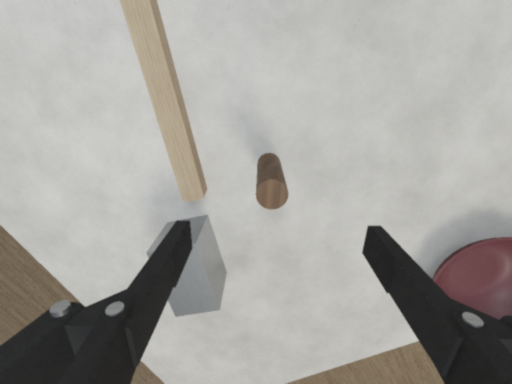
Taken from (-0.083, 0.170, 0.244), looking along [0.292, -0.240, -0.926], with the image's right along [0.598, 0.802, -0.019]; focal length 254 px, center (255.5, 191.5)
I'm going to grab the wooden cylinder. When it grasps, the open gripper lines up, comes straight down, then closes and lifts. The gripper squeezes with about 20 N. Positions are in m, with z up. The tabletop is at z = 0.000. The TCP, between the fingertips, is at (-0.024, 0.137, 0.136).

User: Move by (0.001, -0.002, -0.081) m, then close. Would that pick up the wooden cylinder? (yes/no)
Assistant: yes

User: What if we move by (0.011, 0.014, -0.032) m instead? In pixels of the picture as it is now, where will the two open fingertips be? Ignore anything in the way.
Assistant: (232, 207) and (373, 211)

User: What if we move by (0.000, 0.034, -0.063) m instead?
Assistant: (251, 161) and (375, 164)

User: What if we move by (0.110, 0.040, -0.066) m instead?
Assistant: (338, 260) and (442, 263)

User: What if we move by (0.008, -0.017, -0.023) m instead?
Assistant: (189, 237) and (330, 241)
